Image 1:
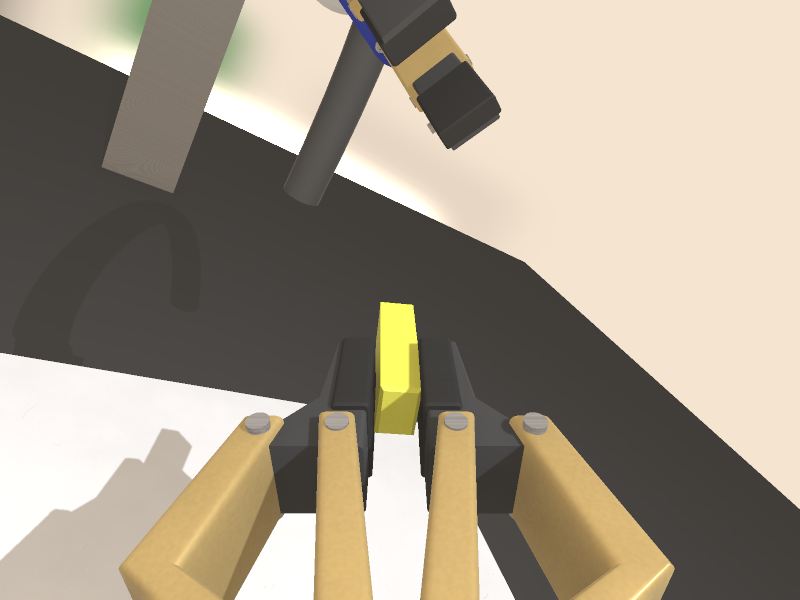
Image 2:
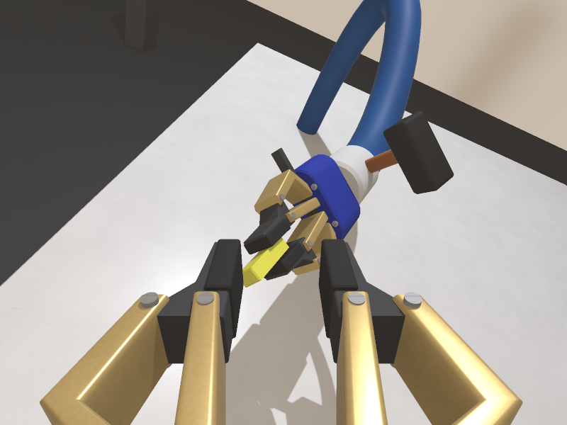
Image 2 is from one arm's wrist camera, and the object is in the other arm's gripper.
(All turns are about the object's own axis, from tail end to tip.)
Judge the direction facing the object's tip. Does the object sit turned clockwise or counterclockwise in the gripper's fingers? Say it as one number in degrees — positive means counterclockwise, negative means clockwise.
7
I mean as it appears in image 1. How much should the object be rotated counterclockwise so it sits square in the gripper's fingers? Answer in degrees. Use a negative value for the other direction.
7
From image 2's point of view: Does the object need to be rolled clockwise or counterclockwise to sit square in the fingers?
clockwise
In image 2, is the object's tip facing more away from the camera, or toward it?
toward
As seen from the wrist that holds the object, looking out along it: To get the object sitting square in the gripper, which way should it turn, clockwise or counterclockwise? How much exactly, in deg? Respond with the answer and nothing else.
counterclockwise, 7°
